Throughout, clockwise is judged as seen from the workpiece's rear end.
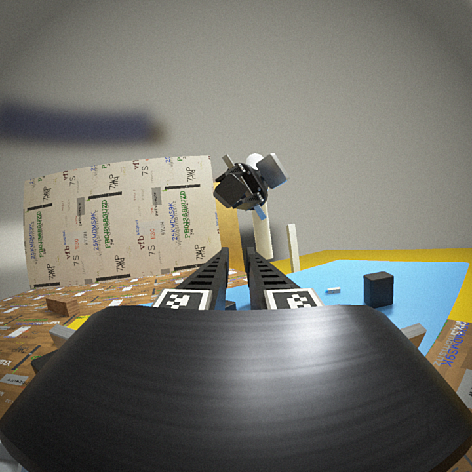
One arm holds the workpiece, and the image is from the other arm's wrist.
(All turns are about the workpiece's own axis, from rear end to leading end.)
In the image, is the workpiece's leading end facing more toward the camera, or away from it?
Toward

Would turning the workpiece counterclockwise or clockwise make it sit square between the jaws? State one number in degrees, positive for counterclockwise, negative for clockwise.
15.7
